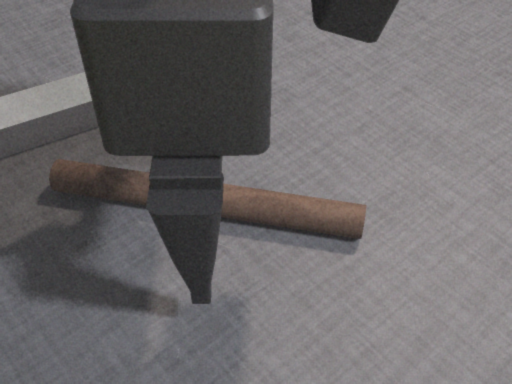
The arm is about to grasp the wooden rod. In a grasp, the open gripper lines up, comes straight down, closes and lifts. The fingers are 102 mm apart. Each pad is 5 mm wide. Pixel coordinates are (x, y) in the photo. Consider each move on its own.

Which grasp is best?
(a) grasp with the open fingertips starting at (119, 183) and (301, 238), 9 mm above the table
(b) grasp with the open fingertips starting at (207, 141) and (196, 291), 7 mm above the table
(b)

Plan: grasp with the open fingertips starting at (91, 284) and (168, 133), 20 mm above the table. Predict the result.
The fingers miss it, and close on air.
